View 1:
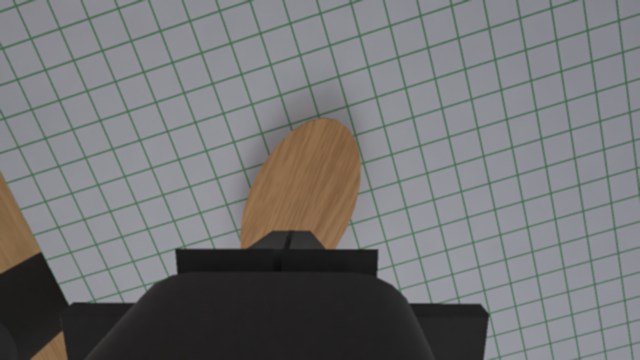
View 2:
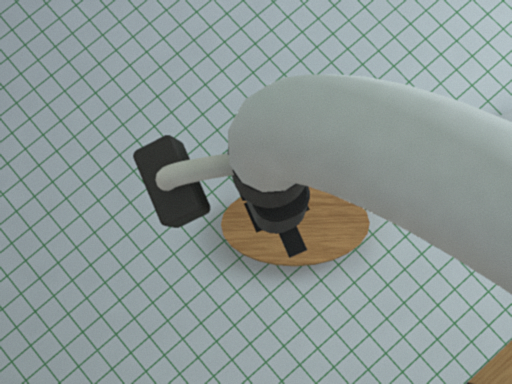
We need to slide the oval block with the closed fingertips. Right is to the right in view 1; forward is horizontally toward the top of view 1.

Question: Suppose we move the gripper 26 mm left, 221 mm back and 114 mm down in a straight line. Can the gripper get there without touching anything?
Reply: Yes
